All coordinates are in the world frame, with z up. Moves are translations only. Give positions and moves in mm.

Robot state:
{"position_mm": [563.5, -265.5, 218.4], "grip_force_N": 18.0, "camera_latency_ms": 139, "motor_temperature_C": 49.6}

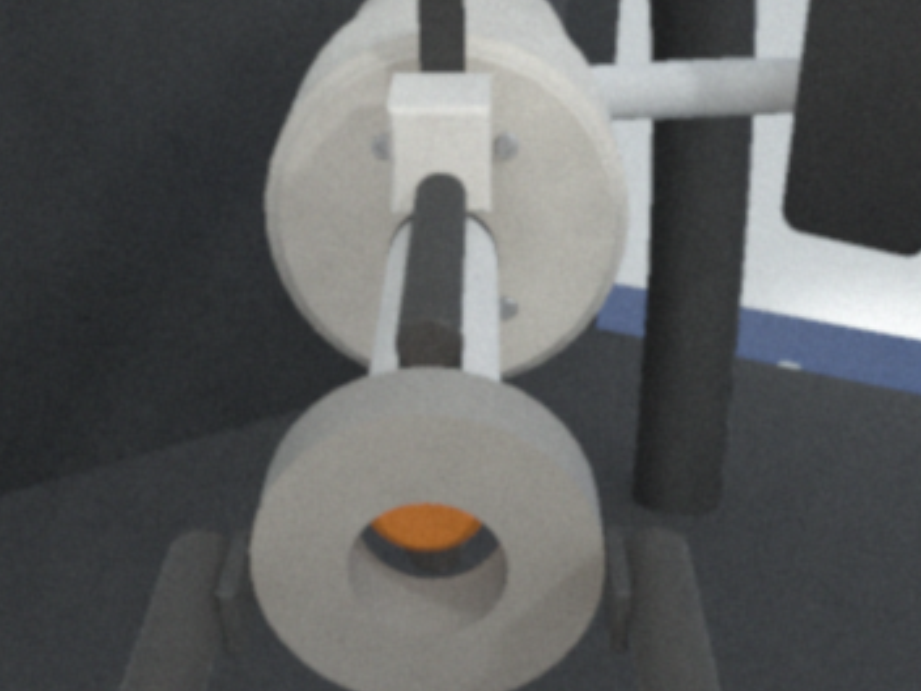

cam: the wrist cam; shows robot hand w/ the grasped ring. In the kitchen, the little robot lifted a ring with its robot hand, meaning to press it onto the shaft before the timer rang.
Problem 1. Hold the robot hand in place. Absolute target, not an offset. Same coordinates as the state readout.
[563.5, -265.5, 218.4]
